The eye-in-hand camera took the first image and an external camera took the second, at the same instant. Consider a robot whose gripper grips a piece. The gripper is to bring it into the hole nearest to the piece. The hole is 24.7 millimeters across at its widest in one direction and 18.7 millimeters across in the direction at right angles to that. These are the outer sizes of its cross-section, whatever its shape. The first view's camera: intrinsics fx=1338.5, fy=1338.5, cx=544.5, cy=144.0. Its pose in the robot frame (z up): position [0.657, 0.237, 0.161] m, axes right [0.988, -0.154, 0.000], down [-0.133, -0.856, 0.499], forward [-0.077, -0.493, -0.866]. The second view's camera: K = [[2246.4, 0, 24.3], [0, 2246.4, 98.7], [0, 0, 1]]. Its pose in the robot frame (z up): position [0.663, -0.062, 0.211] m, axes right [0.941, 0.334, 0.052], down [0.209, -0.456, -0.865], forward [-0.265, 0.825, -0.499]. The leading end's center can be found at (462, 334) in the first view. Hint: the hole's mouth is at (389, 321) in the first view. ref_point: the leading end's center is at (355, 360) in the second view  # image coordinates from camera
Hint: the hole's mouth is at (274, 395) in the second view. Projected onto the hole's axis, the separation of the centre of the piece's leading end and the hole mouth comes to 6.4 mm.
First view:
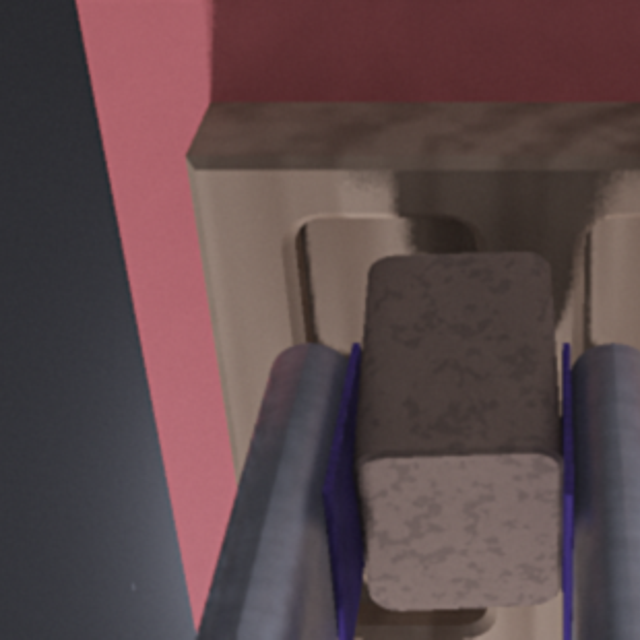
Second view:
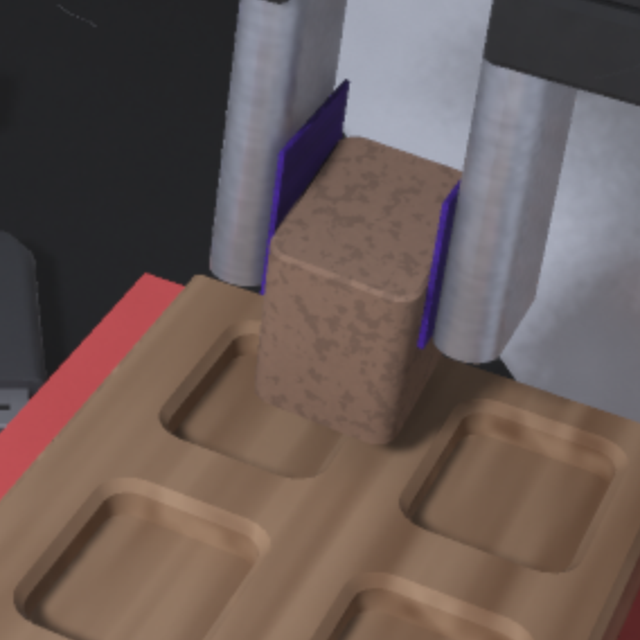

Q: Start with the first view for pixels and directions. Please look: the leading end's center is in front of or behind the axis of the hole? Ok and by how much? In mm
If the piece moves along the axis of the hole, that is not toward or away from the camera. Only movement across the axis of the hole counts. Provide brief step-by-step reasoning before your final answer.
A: The first view: leading end at (462, 334), hole at (389, 321)
The second view: leading end at (355, 360), hole at (274, 395)
Let g be the gap along the axis, d the offset away from the first view's camera, and s the offset to the right in the first view
s ≈ 7.6 mm
In the first view it looks 0.2 mm out along the axis: 0.62 g + 0.79 d - 0.03 s = 0.2
In the second view it looks 5.5 mm out along the axis: 0.8 g - 0.54 d - 0.27 s = 5.5
Solving: g = 6.4 mm, d = -4.5 mm
Answer: In front, 4.5 mm

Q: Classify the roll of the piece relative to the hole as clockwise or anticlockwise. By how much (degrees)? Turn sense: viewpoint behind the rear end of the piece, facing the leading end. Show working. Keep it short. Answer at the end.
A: Across its leading end, its midline runs from (379, 336) to (545, 331)
Matched to the hole, that would run from (379, 336) to (545, 331)
So it's rolled about 0°
Answer: 0 deg

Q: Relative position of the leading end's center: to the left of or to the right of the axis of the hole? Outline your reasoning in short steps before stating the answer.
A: Leading end at (462, 334), hole at (389, 321)
Gap along the axis ≈ 6.4 mm
Pushed straight in, it lands at (466, 295)
Its miss has a component of 72.8 px to the right
Scale that way ≈ 9.53 px/mm
Offset = 72.8 / 9.53 = 7.6 mm
Answer: Right

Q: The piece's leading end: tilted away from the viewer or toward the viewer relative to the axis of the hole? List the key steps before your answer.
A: If it were straight, the piece would be seen about 38° from end-on
It's seen about 48° from end-on
Its rear end leans 48 - 38 = 10° away from the viewer, so its leading end points toward the viewer
Answer: Toward
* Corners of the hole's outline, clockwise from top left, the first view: (290, 223), (474, 223), (480, 410), (311, 410)
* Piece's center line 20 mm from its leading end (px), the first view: (462, 502)
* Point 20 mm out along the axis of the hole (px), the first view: (367, 453)
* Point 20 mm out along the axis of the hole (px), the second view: (292, 256)
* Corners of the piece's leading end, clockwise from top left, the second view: (327, 277), (455, 325), (385, 449), (251, 396)
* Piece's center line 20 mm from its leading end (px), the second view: (374, 236)
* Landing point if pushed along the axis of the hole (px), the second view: (348, 403)

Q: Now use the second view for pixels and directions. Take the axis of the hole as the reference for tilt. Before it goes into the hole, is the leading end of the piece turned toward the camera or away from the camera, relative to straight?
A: away

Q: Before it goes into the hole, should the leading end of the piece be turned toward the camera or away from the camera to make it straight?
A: toward
